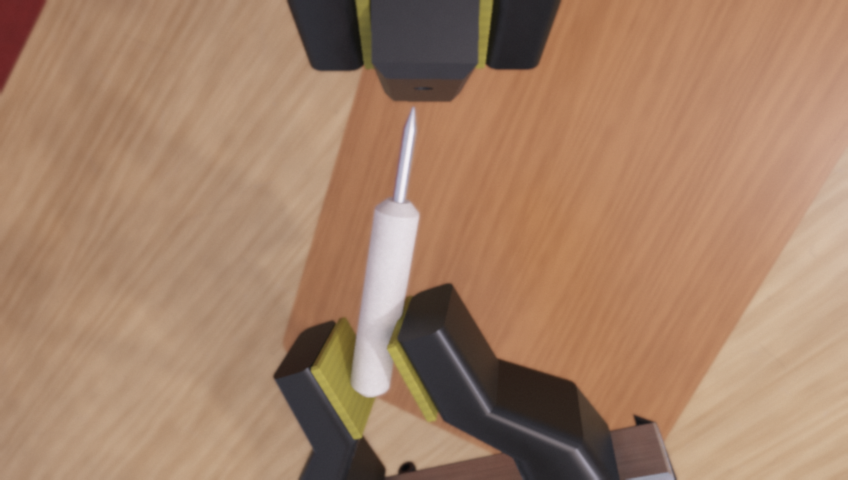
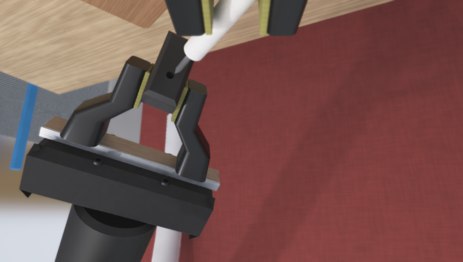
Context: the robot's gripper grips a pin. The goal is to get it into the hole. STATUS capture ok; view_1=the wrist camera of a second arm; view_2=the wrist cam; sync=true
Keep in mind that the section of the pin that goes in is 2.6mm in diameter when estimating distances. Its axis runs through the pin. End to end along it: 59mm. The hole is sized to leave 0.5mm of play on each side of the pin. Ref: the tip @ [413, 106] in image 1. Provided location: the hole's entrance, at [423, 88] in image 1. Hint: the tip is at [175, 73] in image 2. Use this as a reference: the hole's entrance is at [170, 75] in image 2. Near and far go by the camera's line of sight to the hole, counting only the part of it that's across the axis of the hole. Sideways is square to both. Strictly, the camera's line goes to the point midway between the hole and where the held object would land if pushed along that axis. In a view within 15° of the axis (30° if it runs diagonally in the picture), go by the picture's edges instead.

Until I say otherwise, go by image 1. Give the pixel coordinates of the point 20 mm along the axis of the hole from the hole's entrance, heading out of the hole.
[422, 204]
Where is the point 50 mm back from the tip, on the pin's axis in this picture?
[374, 354]
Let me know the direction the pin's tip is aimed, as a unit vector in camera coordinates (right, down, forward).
[0.17, -0.93, -0.33]
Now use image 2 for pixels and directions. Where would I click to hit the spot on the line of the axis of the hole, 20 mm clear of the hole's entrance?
[178, 57]
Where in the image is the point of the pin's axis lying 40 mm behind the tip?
[221, 19]
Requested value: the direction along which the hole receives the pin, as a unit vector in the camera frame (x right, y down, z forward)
[-0.35, 0.17, 0.92]
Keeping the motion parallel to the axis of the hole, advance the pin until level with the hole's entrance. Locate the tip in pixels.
[174, 75]
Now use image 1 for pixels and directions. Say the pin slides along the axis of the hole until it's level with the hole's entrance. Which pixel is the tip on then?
[413, 88]
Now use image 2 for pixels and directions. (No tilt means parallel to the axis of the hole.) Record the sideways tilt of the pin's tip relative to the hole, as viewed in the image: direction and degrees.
Left, 8°
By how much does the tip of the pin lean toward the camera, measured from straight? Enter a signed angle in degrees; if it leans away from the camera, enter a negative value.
12°
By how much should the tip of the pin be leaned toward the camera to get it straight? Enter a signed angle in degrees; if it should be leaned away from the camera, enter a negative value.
-12°
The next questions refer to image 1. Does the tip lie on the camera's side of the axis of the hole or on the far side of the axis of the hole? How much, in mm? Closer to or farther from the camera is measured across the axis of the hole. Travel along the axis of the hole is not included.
far side, 0.5 mm
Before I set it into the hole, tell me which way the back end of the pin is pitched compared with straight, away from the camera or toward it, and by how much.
Away from the camera by 12°
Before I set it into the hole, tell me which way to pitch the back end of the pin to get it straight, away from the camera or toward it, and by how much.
Toward the camera by 12°
